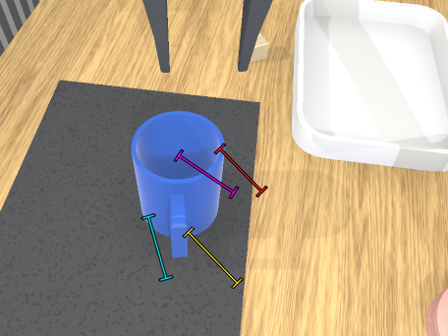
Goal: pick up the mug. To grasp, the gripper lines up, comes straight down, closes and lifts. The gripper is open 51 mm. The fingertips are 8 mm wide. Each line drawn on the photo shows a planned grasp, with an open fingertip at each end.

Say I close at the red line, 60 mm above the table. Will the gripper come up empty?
Yes
